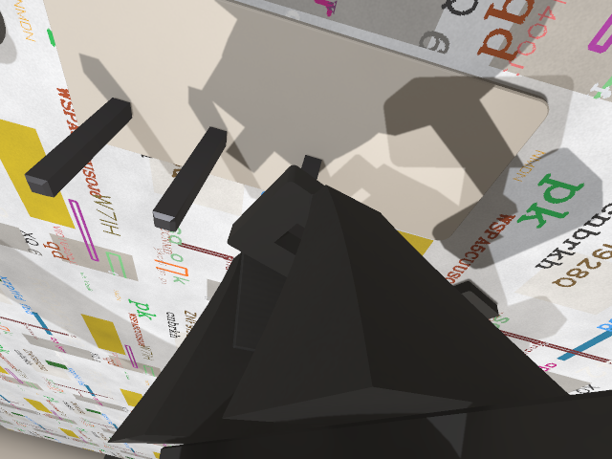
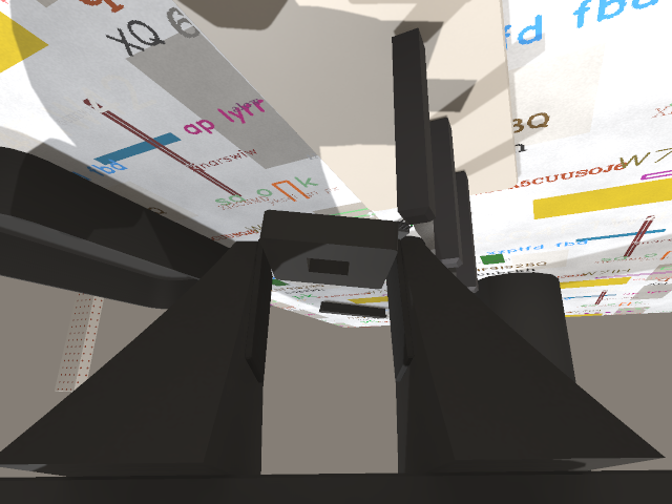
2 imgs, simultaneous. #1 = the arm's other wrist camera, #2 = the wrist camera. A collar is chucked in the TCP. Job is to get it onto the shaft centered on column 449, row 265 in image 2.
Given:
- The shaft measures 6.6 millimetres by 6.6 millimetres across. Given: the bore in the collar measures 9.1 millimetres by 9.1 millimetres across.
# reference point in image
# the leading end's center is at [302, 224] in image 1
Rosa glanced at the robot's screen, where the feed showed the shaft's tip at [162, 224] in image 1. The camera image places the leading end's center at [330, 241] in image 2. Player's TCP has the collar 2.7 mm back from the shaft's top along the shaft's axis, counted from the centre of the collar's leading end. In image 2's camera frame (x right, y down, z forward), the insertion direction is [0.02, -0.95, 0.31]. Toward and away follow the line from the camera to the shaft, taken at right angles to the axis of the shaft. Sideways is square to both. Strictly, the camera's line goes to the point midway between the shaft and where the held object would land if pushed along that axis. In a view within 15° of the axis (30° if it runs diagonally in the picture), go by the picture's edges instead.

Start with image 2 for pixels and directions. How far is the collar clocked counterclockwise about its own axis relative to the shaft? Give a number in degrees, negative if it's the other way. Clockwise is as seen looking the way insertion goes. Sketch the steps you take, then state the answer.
Across its leading end, its midline runs from [272, 235] to [389, 246]
Matched to the shaft, that would run from [281, 246] to [387, 235]
So it's rolled about 26° clockwise
Answer: -26

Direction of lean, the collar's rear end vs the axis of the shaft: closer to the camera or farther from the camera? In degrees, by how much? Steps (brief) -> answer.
If it were straight, the collar would be seen about 70° from end-on
It's seen about 67° from end-on
Its rear end leans 70 - 67 = 3° closer to the camera, so its leading end points farther from the camera
Answer: 3° closer

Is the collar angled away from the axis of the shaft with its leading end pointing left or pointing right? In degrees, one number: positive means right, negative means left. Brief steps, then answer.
Leading end at [330, 241]
10 mm back along its center line: [326, 283]
If it were straight, that would be at [329, 284]
The difference has a component of 2.9 px left
At about 4.55 px/mm, that's 2.9 / 4.55 = 0.6 mm
Its rear end leans asin(0.6 / 10) = 3° that way, so its leading end points right
Answer: 3

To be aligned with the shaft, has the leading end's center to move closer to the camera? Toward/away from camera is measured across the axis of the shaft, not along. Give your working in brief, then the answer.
Image 2: leading end at [330, 241], shaft at [449, 265]
Image 1: leading end at [302, 224], shaft at [162, 224]
Let g be the gap along the axis, d the offset away from image 2's camera, and s the offset to the right in image 2
s ≈ -29.5 mm
In image 2 it looks -7.1 mm out along the axis: 0.96 g + 0.27 d + 0.04 s = -7.1
In image 1 it looks 28.3 mm across the axis (right is positive): -0.99 d + 0.11 s = 28.3
Solving: g = 2.8 mm, d = -31.9 mm
Answer: No
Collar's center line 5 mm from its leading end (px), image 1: [300, 238]
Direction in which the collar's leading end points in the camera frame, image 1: [0.09, -0.71, 0.70]
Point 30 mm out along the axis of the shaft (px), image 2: [457, 373]
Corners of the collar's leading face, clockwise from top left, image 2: [263, 208], [399, 220], [382, 266], [279, 256]
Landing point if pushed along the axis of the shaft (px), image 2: [331, 230]
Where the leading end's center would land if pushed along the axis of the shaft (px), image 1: [304, 217]

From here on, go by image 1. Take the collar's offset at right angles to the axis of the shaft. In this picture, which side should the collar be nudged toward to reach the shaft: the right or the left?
It should be nudged toward the left.

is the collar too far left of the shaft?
no

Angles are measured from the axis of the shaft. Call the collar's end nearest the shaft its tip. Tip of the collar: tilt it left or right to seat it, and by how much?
Right by 4°

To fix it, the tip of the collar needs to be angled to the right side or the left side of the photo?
It needs to be angled to the right side.
